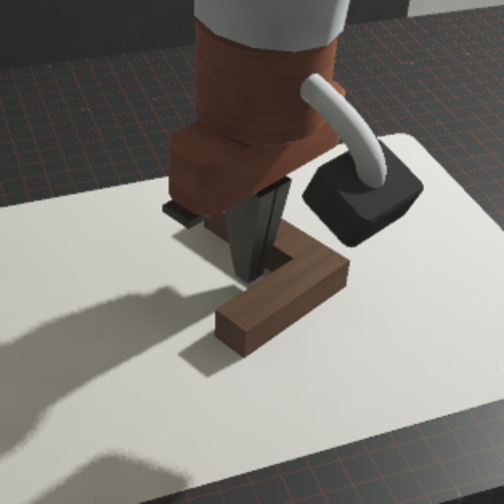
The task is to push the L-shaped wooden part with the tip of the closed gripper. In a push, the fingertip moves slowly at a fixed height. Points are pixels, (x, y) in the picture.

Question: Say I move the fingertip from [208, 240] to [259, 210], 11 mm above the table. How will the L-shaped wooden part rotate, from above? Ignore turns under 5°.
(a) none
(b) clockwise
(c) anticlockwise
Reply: b

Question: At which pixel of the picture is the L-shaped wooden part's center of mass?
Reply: [272, 266]

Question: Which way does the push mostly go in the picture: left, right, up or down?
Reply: right
